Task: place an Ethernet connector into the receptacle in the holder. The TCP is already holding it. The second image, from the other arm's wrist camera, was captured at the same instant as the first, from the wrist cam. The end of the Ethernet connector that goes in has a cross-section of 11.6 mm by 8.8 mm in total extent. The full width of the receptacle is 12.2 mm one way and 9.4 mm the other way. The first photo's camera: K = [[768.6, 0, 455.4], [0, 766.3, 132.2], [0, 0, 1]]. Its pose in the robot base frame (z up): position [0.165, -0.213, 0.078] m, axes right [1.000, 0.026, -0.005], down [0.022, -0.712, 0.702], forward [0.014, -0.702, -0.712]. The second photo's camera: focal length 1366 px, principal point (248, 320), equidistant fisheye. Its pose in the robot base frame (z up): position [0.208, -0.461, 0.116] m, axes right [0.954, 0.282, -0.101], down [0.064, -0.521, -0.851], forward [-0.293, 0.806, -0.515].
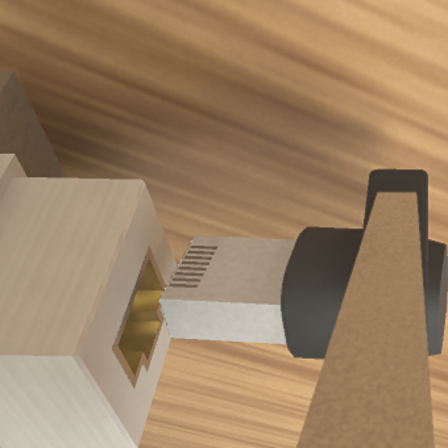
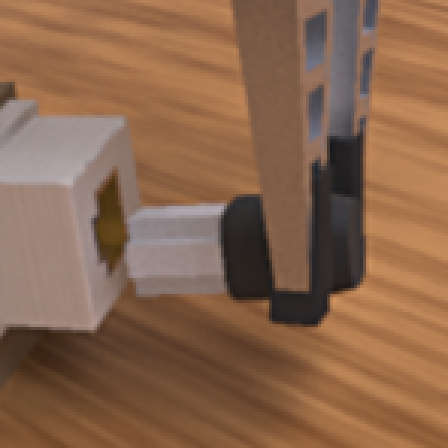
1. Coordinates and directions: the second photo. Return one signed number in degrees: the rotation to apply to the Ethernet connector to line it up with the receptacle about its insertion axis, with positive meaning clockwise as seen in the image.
-12
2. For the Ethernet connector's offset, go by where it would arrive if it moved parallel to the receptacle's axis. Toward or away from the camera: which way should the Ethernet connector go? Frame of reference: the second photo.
Toward the camera
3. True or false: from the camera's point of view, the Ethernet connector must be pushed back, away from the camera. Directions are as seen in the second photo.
False
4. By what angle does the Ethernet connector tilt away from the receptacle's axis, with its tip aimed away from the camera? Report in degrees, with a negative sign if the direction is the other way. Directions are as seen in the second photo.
0
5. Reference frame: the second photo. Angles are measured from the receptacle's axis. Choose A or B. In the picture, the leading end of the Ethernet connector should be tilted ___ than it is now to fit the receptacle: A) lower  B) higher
B
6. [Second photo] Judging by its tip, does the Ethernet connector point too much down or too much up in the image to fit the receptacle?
down
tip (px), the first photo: (181, 284)
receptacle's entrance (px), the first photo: (141, 315)
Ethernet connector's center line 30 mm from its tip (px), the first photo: (417, 296)
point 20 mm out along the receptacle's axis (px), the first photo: (306, 319)
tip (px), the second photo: (138, 251)
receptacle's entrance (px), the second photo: (112, 221)
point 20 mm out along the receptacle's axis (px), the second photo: (240, 227)
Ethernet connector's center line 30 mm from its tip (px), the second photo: (334, 244)
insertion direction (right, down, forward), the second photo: [-0.95, -0.06, 0.29]
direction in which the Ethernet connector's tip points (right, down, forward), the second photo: [-0.96, 0.02, 0.29]
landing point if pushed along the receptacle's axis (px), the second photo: (116, 249)
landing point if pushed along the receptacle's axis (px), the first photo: (153, 284)
